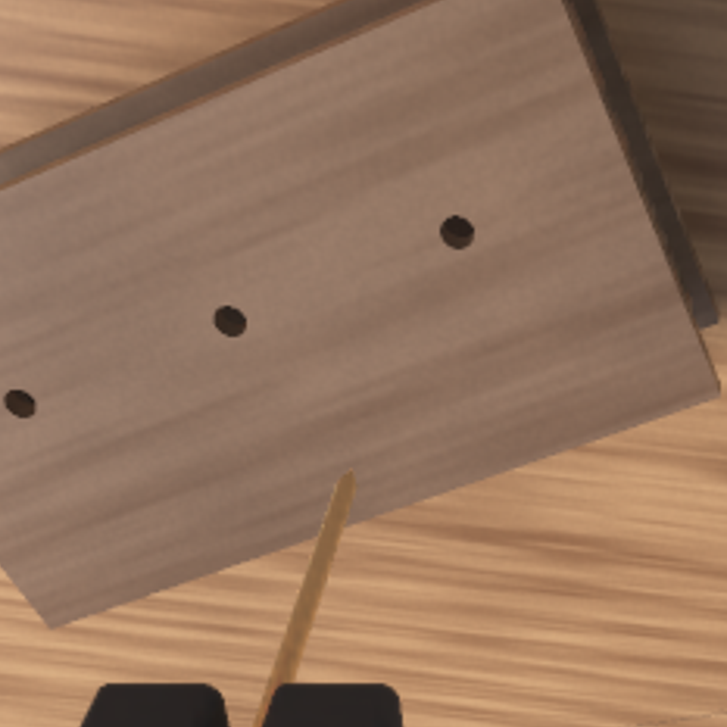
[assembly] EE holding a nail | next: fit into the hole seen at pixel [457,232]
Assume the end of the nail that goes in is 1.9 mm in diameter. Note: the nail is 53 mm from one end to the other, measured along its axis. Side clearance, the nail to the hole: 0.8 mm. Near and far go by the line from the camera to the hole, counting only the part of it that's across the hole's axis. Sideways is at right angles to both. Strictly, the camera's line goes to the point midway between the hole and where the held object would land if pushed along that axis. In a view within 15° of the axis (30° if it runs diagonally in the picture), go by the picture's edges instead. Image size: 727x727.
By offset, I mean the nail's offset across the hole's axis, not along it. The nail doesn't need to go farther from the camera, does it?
No, it doesn't.
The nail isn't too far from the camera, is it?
Yes, it is.
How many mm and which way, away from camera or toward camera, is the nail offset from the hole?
16.7 mm away from the camera.
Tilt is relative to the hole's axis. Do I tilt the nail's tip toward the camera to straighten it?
Yes.
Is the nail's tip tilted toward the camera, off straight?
No.
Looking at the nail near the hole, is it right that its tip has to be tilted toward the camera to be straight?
Yes
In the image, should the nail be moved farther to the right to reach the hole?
Yes
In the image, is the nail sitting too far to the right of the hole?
No
